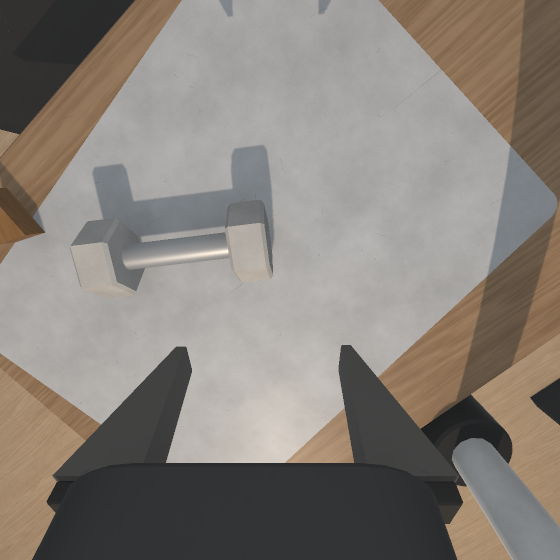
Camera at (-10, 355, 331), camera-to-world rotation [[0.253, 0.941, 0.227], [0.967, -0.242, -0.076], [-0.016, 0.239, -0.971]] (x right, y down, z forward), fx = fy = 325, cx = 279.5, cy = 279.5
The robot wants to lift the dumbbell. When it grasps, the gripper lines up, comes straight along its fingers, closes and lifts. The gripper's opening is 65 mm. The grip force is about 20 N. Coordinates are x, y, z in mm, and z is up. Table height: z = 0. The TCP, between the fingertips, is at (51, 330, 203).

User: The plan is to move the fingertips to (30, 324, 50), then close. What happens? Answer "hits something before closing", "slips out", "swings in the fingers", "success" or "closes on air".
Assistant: slips out

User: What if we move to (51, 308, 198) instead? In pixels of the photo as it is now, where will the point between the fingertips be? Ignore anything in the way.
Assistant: (220, 362)

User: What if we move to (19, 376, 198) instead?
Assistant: (353, 258)
